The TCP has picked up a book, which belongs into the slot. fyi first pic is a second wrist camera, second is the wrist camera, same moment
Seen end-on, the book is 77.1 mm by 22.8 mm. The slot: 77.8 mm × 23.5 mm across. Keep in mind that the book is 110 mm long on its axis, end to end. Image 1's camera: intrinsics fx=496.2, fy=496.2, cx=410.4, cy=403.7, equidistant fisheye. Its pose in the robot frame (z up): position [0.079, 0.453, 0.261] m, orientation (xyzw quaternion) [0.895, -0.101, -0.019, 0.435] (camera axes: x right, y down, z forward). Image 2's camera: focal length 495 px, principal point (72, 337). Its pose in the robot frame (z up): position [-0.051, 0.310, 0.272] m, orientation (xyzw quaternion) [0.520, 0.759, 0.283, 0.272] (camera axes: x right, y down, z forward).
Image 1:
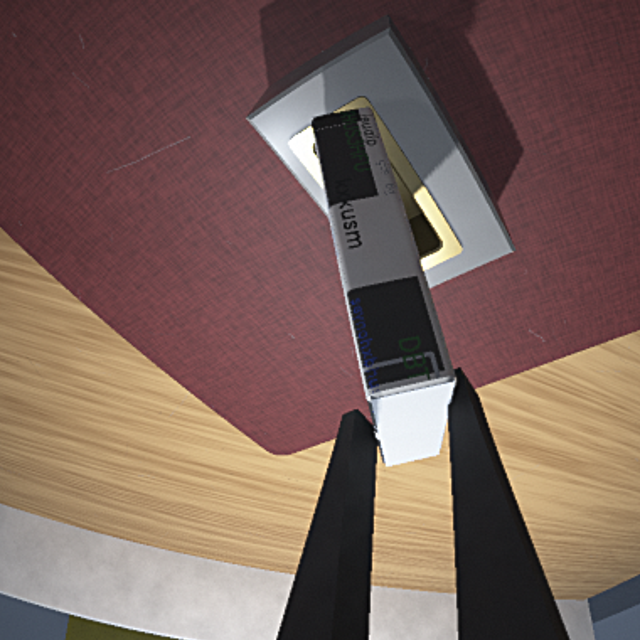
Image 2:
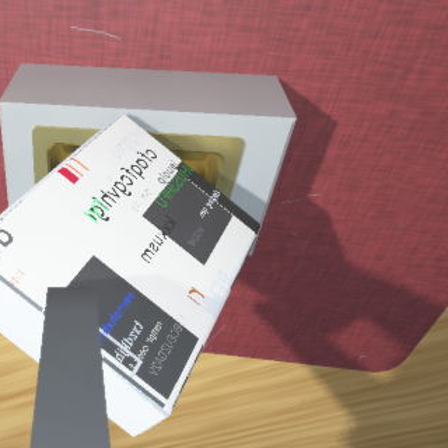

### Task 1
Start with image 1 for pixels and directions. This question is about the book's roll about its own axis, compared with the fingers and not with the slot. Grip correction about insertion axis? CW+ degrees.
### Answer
-26.4°
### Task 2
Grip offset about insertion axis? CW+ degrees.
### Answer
+26.4°
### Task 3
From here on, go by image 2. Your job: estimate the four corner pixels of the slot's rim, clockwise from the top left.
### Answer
(49, 144), (223, 155), (212, 202), (50, 191)
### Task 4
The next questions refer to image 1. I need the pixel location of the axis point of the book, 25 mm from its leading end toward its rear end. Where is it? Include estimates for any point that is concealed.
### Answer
(361, 225)
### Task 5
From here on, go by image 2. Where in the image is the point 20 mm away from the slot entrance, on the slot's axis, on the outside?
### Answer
(131, 196)
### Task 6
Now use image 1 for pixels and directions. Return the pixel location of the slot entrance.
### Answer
(381, 198)
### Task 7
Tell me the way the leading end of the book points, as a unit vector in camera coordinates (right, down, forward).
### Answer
[-0.23, -0.92, 0.32]
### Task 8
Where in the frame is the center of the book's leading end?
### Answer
(350, 181)
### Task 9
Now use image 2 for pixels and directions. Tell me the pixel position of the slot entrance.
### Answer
(132, 174)
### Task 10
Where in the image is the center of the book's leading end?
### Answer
(178, 187)
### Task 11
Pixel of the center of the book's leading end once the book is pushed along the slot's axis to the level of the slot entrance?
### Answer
(177, 171)
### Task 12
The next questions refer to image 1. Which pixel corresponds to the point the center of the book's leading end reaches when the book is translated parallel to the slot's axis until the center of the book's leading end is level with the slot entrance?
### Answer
(352, 167)
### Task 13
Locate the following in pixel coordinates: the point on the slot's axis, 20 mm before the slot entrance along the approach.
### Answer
(382, 219)
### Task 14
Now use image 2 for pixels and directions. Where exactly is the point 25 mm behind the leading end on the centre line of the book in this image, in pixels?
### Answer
(157, 214)
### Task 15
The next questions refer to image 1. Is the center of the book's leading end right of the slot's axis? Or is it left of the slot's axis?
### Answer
Left
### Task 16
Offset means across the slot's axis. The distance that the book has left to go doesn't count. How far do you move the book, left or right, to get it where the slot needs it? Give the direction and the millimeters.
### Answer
13.7 mm right
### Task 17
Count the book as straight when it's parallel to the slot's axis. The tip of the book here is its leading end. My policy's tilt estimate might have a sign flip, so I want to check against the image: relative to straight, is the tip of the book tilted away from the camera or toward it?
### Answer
The tip is tilted toward the camera.
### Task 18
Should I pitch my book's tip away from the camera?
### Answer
Yes.
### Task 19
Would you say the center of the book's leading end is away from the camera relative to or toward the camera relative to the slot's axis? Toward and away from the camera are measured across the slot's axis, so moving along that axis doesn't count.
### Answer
Toward
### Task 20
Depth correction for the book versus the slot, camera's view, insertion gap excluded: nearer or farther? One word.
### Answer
farther
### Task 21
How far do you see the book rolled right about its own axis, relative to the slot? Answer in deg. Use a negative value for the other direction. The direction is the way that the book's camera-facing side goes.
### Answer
26.3
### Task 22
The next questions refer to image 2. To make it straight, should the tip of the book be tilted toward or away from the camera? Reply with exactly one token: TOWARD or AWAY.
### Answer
TOWARD
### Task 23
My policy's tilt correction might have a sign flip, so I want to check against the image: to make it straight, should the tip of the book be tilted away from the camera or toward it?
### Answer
The tip should be tilted toward the camera.
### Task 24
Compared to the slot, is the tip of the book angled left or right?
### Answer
Right.
